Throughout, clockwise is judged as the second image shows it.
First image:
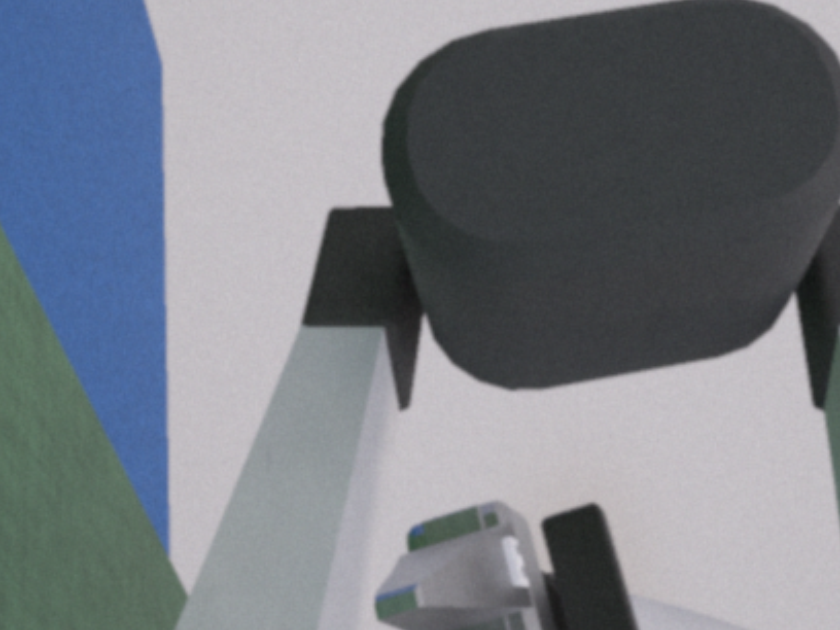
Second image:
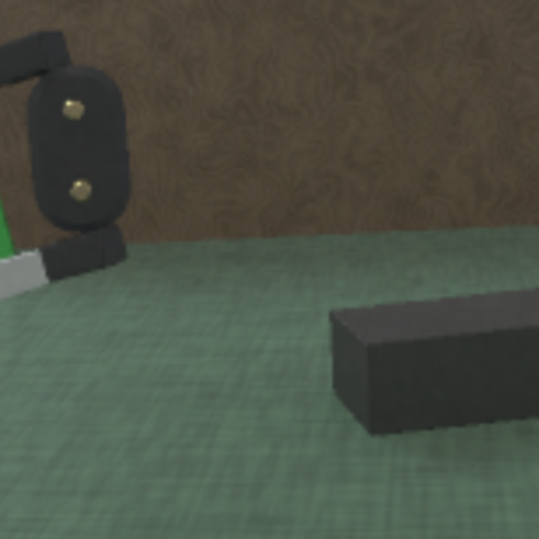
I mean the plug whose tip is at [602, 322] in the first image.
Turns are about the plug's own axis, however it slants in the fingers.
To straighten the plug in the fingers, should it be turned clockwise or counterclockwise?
counterclockwise
